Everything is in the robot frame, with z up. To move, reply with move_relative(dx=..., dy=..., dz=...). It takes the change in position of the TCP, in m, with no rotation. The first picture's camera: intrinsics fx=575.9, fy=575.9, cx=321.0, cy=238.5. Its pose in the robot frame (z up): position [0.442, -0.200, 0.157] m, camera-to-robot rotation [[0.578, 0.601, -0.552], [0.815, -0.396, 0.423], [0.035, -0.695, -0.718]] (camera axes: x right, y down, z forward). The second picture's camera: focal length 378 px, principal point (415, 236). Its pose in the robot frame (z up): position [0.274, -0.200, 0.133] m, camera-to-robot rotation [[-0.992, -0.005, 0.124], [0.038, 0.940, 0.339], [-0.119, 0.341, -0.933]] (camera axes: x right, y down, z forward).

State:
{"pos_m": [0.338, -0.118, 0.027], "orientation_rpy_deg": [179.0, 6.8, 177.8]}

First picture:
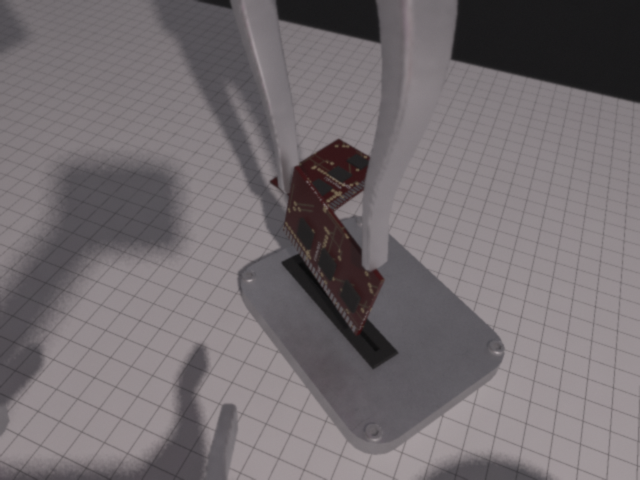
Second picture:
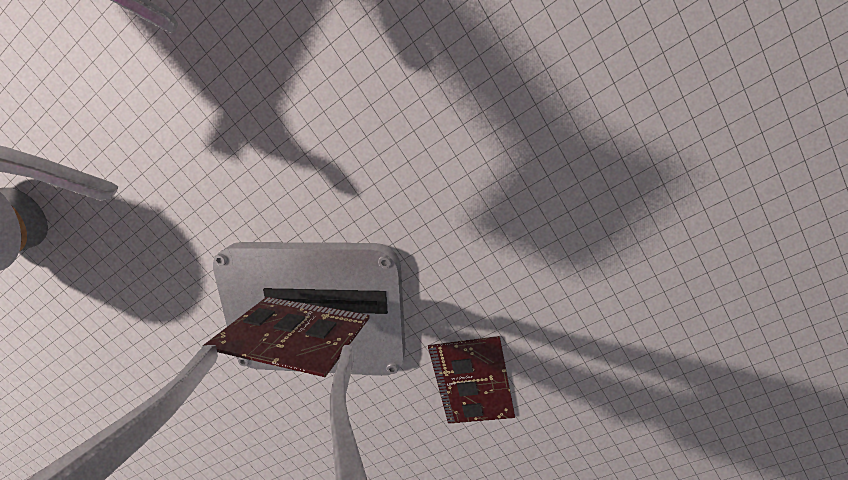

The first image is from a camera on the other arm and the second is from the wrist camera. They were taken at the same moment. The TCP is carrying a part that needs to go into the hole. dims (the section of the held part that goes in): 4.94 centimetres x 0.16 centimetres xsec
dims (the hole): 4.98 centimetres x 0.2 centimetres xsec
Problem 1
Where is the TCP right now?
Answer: [0.338, -0.118, 0.027]
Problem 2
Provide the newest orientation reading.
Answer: [179.0, 6.8, 177.8]
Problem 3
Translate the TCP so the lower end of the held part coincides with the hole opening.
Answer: move_relative(dx=0.003, dy=0.007, dz=-0.015)
